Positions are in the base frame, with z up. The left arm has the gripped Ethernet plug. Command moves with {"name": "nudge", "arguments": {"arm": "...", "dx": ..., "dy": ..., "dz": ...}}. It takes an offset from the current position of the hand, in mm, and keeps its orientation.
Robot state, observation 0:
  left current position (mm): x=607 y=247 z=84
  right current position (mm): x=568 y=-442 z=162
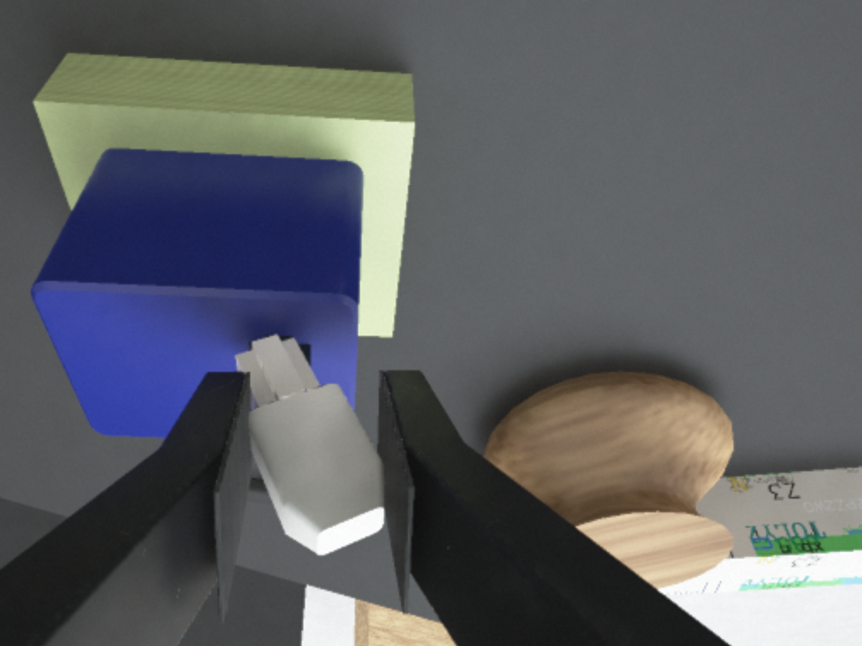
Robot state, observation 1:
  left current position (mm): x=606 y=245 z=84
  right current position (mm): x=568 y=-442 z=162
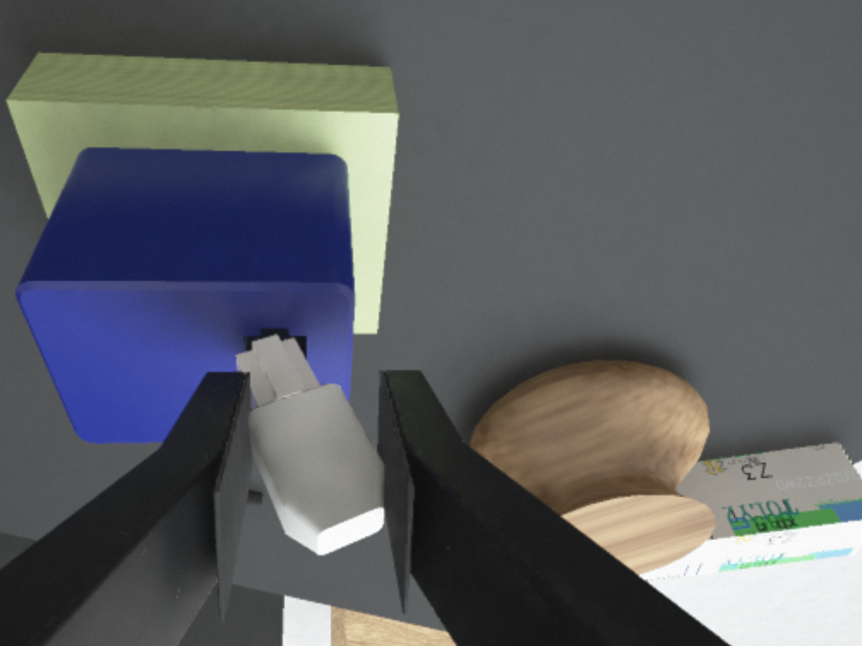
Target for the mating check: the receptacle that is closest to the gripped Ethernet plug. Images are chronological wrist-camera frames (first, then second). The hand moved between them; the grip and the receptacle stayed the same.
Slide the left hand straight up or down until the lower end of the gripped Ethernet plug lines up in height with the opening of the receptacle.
{"name": "nudge", "arguments": {"arm": "left", "dx": 0, "dy": 0, "dz": -2}}
